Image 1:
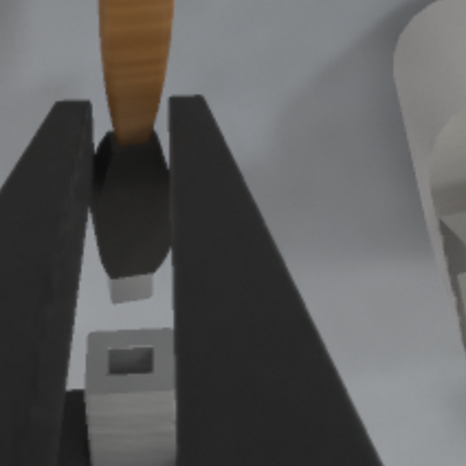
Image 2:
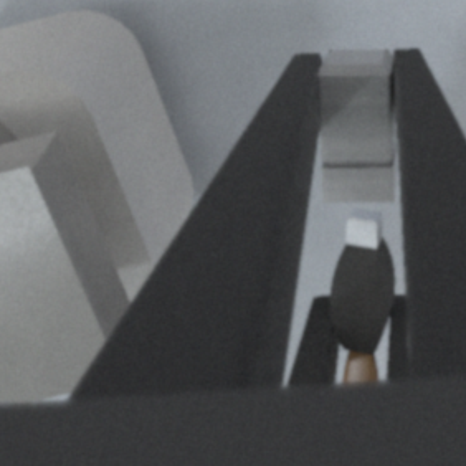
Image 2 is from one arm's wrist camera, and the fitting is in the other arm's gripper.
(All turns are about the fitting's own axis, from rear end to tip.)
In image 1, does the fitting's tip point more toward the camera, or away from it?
away
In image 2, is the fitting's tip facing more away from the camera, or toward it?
toward
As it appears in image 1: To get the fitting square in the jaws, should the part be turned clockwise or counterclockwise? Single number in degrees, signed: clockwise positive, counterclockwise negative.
+11.1
